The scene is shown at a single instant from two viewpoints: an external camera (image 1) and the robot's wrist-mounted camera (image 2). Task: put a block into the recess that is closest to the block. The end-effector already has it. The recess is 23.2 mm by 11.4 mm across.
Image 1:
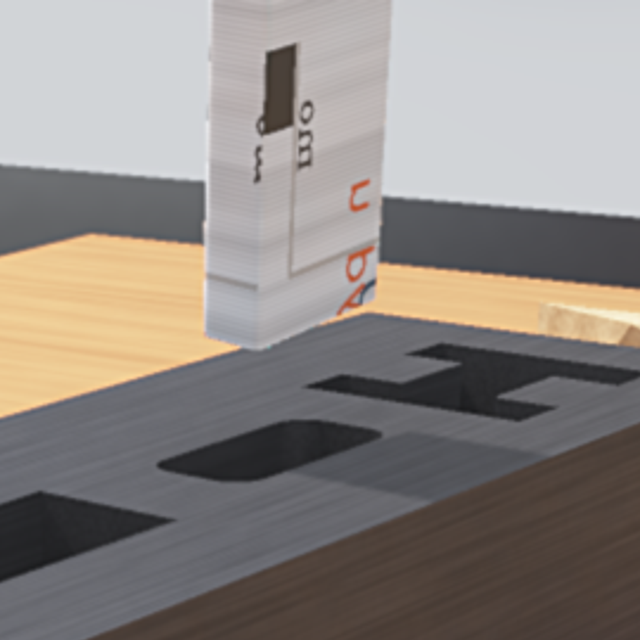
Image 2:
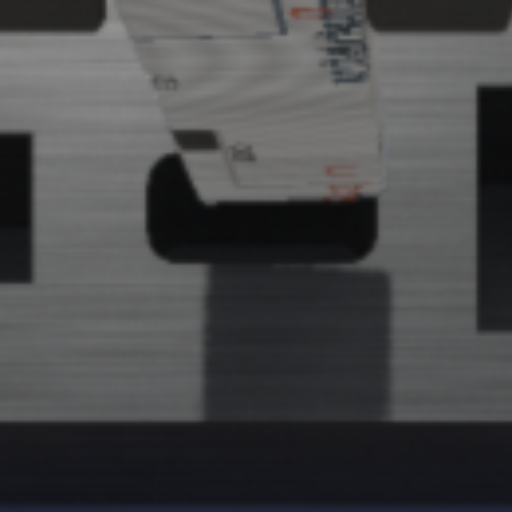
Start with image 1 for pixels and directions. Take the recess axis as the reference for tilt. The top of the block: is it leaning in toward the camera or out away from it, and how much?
In toward the camera, 8 degrees
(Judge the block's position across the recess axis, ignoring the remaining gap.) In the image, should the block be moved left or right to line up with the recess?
Left
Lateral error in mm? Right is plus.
2 mm
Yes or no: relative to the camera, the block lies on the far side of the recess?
Yes
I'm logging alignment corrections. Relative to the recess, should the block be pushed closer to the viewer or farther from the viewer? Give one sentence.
It should be pushed closer to the viewer.
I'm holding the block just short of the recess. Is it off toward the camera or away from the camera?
It's off away from the camera.
